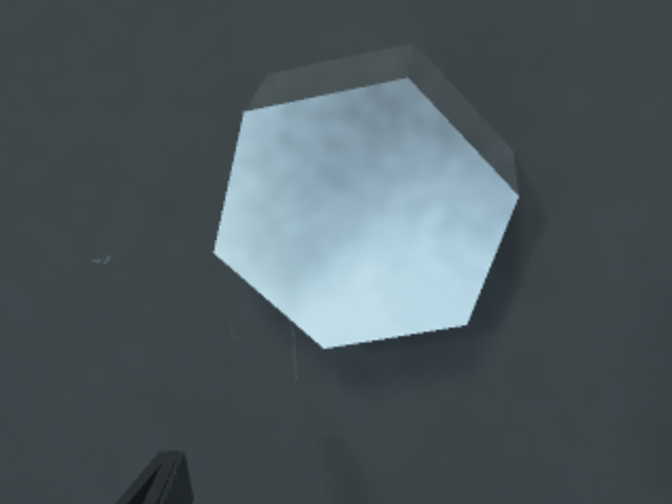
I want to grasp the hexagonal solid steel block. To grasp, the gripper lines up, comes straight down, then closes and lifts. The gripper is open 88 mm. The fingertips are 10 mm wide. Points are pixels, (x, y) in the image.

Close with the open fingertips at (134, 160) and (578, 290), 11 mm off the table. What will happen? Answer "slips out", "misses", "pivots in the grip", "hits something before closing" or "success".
success
